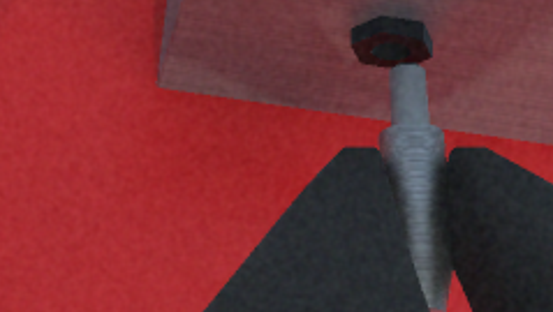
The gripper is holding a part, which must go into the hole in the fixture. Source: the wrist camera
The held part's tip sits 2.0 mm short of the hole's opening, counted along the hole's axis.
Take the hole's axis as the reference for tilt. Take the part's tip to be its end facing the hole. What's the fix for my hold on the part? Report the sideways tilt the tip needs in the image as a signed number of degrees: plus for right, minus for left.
4°
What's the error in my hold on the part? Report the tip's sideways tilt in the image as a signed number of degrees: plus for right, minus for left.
-4°
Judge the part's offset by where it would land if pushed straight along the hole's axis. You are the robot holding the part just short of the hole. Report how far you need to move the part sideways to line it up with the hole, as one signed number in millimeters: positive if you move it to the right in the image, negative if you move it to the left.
-2.3 mm
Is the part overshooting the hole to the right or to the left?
right
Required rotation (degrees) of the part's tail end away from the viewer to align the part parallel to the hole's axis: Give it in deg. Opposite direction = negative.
1
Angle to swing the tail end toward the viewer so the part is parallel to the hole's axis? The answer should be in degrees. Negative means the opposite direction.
-1
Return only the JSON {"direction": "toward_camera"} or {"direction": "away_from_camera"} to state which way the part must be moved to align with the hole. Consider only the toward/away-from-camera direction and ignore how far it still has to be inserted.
{"direction": "toward_camera"}
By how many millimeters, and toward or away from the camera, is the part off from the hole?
1.4 mm away from the camera.
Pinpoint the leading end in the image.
[406, 68]
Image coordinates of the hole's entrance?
[391, 51]
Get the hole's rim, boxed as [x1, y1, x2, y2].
[372, 42, 410, 60]
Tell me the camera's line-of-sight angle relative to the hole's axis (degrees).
63°
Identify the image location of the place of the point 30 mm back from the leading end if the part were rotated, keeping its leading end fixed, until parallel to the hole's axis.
[404, 267]
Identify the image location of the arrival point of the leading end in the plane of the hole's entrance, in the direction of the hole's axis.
[406, 55]
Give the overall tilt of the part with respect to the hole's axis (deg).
4°
